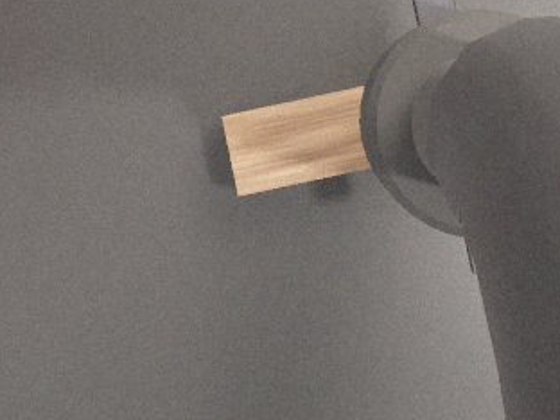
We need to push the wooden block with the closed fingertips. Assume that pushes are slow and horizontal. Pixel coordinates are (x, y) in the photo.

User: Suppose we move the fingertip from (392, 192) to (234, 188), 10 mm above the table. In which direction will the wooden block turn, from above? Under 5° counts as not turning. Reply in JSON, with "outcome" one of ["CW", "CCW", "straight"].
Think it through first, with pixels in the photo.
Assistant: In the photo, it goes mostly left.
The center of mass is at (311, 137).
The push's line passes below the center of mass.
Pushing left, below the center of mass, turns it clockwise.
Answer: {"outcome": "CW"}
